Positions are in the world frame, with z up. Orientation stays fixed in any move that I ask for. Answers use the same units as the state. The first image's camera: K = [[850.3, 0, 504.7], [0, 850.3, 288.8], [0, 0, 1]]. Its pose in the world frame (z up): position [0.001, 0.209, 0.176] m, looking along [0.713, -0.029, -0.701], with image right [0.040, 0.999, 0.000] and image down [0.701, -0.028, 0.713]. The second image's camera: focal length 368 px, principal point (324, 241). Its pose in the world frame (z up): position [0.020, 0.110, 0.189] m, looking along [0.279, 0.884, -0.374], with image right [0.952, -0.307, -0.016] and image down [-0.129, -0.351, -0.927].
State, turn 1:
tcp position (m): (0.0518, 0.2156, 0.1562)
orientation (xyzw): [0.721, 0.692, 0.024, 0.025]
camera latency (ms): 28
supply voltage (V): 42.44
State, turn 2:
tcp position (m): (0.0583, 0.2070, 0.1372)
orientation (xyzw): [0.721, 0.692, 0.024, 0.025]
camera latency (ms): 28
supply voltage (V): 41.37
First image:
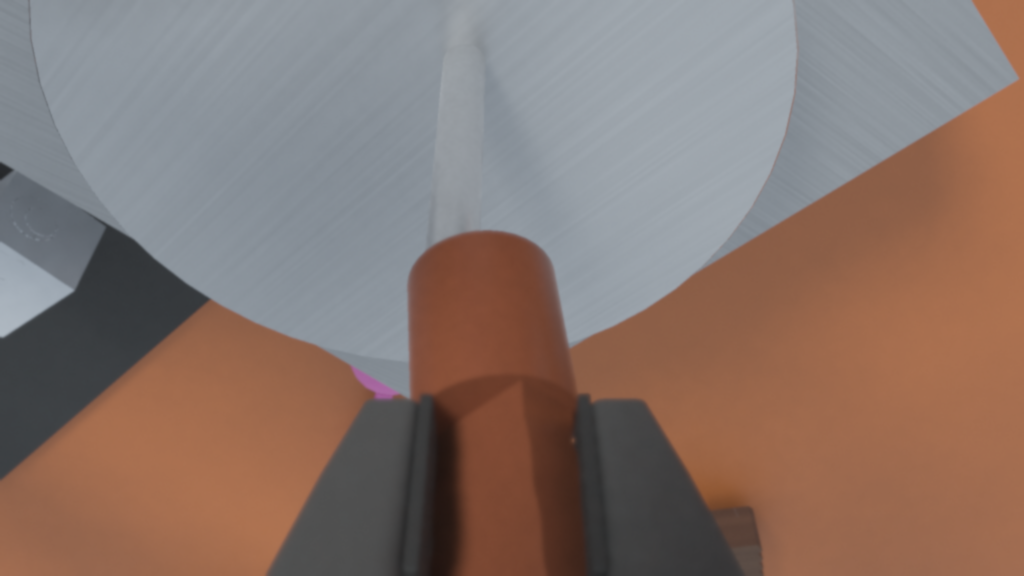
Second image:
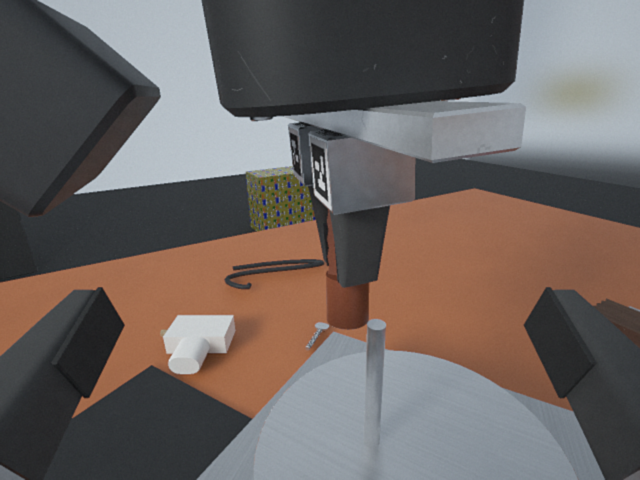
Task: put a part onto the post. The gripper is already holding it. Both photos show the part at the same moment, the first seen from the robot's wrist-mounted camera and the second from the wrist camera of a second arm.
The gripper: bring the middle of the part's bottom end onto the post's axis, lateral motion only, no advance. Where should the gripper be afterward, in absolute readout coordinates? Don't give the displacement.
(0.0668, 0.2030, 0.1372)
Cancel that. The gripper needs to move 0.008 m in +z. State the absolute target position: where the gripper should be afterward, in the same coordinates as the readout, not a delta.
(0.0583, 0.2070, 0.1452)
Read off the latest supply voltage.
41.37 V
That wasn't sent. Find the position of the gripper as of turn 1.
(0.0518, 0.2156, 0.1562)
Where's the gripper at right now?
(0.0583, 0.2070, 0.1372)
